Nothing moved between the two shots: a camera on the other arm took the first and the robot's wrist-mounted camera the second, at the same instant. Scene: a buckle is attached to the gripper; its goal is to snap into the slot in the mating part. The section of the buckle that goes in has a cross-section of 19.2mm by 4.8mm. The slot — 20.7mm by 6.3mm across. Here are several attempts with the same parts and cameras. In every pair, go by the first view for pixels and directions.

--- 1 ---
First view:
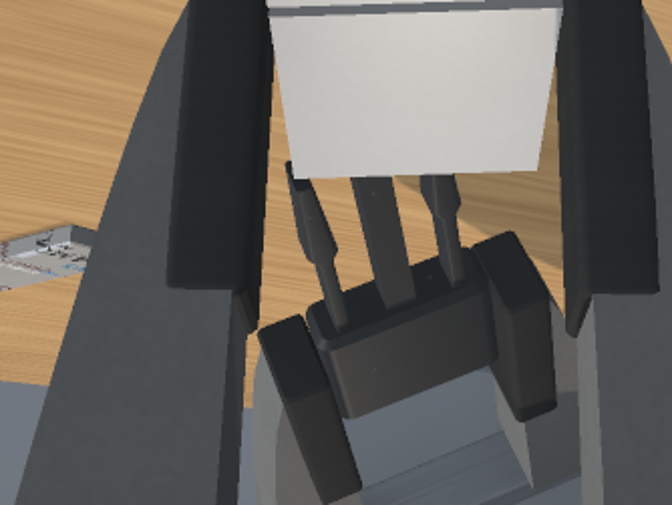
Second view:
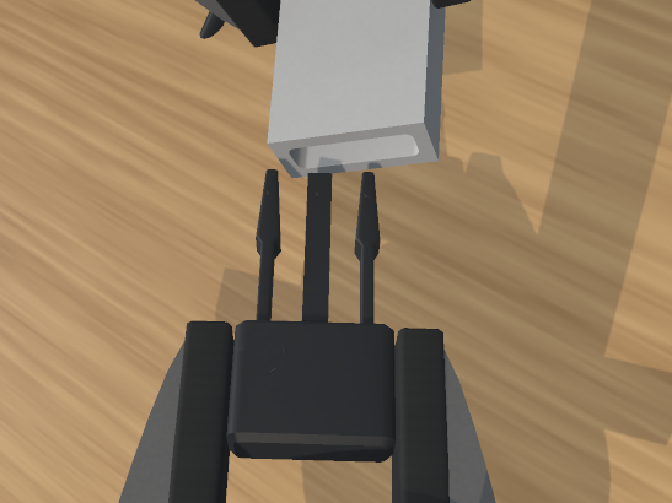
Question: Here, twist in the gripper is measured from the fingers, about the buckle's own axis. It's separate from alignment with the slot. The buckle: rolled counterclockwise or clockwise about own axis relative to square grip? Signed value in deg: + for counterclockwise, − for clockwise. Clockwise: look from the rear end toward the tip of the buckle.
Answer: 1
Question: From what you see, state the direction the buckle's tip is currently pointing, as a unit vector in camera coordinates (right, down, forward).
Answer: [-0.12, -0.64, -0.76]
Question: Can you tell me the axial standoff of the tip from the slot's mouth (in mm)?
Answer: 4.4 mm

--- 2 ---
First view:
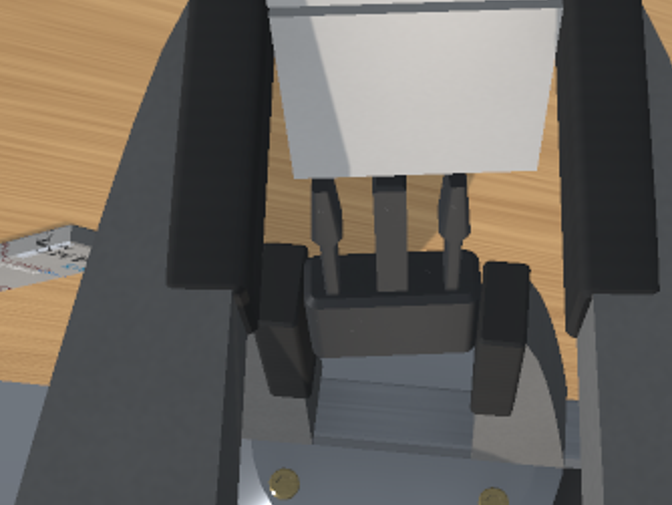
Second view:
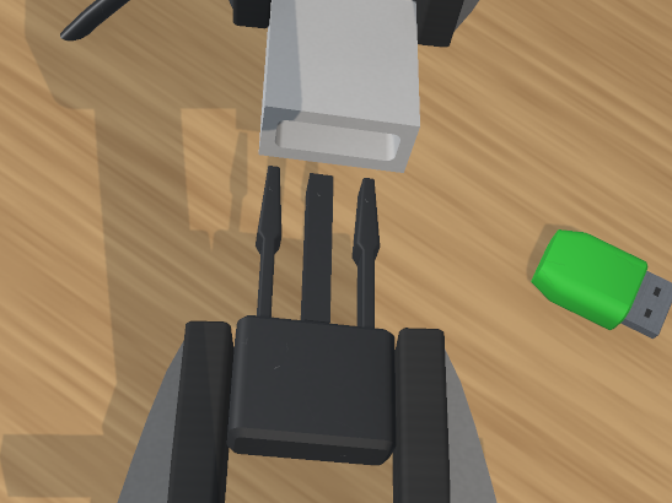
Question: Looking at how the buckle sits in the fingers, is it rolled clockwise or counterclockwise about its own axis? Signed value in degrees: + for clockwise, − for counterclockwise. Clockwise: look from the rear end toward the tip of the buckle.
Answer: 8
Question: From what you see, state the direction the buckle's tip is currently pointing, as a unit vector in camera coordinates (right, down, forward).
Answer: [0.00, -0.50, -0.86]
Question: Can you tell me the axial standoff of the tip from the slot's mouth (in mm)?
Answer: 9.2 mm
